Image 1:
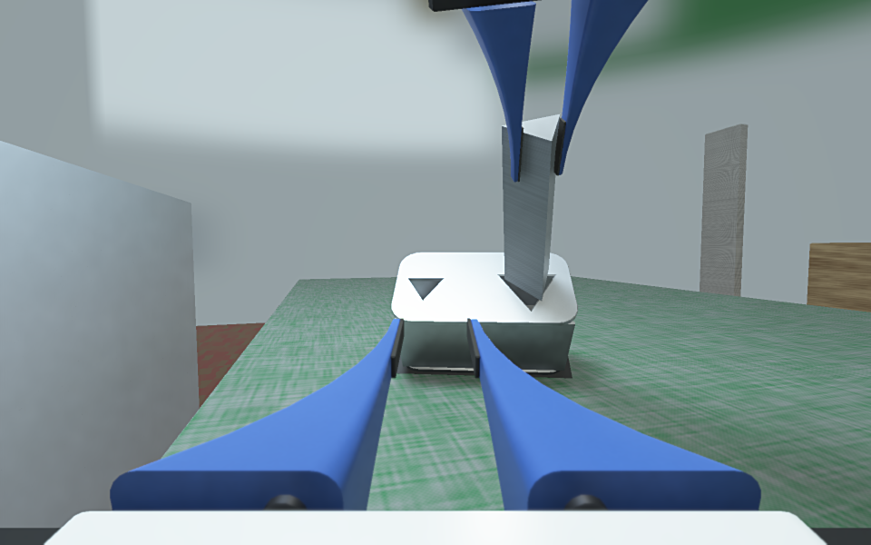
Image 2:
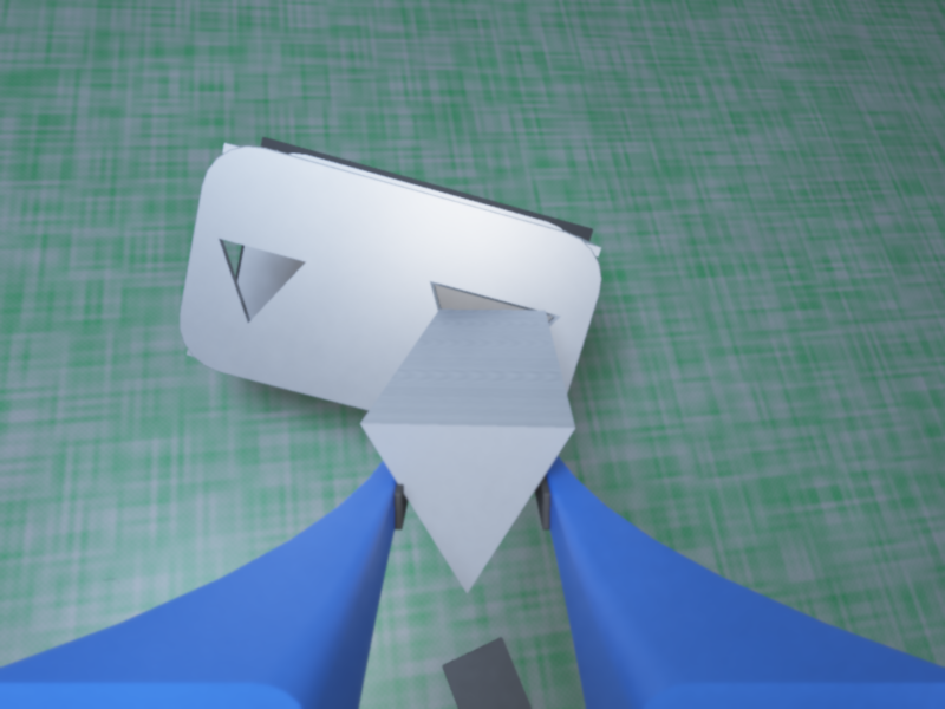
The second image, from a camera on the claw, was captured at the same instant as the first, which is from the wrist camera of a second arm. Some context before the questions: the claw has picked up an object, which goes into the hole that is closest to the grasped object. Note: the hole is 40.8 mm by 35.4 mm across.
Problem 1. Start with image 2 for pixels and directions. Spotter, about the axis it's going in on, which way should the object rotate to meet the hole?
Clockwise
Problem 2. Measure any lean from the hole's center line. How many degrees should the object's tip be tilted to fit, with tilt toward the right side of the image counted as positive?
-3.2°
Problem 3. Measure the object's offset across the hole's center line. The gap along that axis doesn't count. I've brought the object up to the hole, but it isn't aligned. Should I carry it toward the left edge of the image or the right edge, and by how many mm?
The left edge, 2 mm
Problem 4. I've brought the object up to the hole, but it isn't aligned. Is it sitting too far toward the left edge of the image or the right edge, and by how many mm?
The right edge, 2 mm
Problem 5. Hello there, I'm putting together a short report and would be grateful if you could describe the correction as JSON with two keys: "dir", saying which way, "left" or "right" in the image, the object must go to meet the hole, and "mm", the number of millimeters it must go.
{"dir": "left", "mm": 2}
